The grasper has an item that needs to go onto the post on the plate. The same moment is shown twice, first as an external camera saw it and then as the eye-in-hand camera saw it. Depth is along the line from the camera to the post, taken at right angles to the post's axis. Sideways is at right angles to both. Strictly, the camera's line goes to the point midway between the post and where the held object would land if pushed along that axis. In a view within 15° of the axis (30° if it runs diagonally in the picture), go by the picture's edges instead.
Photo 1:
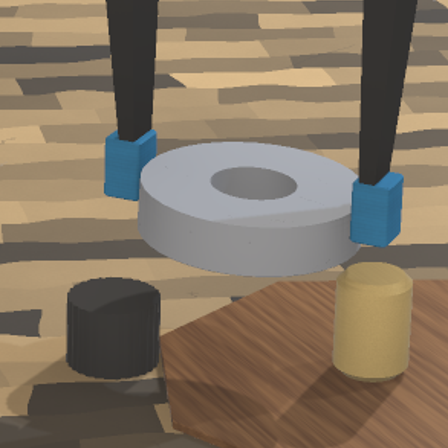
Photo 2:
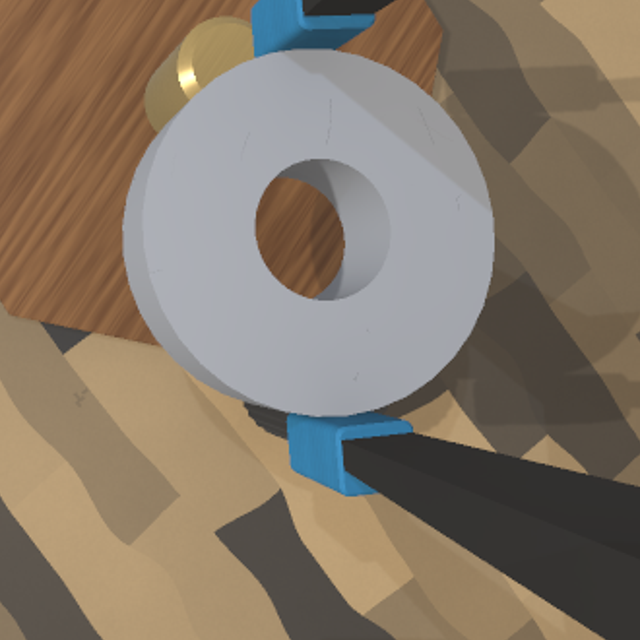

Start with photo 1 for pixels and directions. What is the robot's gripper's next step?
Tilt the item's tail end 2° to the left, pivoting on its leading end. Shift the item 31 mm to the right and 8 mm nearer to the camera. Then slide it straight on.
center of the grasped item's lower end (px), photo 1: (249, 231)
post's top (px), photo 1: (375, 273)
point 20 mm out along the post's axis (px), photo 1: (379, 196)
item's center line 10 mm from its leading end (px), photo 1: (252, 193)
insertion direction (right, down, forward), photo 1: [-0.05, 0.95, 0.32]
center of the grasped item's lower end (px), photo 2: (284, 240)
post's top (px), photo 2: (232, 64)
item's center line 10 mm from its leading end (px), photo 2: (314, 231)
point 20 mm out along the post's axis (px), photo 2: (285, 19)
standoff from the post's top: 6 mm
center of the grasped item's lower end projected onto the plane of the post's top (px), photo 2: (267, 243)
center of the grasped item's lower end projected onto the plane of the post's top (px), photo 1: (248, 255)
